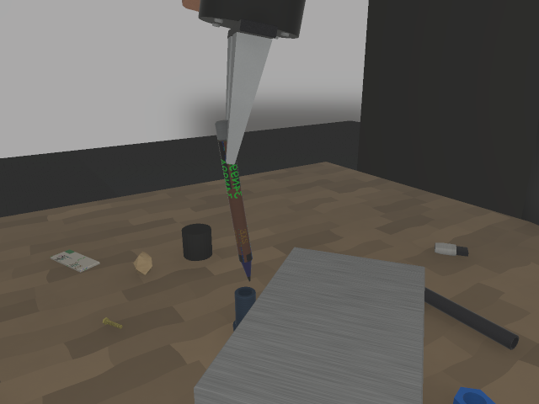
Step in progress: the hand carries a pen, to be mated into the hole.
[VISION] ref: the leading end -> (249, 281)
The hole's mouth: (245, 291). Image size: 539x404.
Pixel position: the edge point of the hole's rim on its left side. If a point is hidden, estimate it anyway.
(237, 292)
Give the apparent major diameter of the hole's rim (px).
15 px
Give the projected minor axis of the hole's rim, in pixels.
8 px
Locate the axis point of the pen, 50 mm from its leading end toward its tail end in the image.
(239, 221)
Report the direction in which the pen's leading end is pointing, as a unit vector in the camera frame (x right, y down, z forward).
[0.13, 0.93, 0.35]
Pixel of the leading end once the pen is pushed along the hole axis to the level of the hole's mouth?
(249, 284)
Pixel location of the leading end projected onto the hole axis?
(245, 288)
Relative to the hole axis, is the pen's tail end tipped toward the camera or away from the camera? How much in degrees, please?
Toward, 1 degree
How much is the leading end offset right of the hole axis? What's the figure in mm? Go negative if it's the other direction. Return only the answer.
+3.6
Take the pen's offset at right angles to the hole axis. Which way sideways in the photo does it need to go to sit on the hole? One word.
left
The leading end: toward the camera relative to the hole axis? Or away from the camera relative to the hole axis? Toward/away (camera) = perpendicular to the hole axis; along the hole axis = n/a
Away
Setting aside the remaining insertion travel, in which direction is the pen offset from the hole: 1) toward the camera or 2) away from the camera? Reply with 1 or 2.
2
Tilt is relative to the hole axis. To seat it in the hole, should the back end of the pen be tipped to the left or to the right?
right
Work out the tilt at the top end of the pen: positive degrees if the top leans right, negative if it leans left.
-7°
